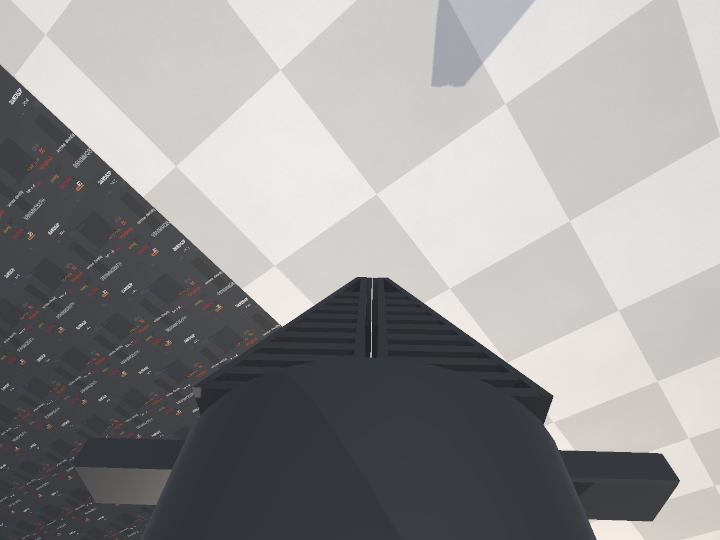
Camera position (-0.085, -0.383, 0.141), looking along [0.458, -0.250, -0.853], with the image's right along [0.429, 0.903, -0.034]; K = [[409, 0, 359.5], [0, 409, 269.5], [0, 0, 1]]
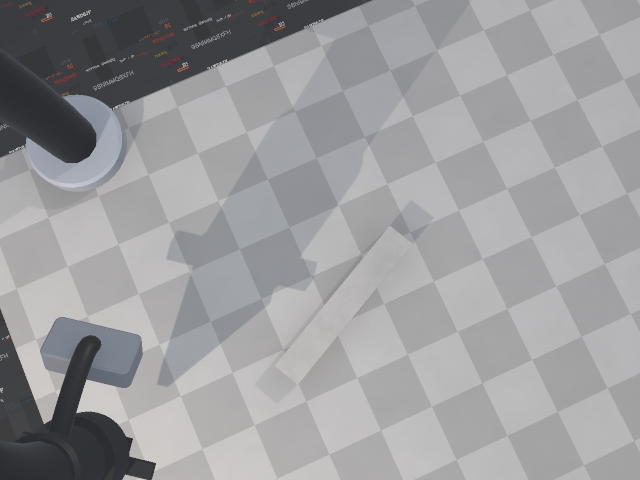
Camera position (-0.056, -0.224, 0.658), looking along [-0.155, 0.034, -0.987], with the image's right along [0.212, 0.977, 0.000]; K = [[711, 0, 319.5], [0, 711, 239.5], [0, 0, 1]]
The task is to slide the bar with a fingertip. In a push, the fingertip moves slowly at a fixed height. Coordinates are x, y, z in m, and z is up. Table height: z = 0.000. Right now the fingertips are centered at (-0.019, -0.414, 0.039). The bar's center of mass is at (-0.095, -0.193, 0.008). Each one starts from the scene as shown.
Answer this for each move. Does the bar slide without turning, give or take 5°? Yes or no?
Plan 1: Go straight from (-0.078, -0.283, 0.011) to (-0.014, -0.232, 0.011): No
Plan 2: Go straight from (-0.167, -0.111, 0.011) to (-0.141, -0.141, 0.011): Yes
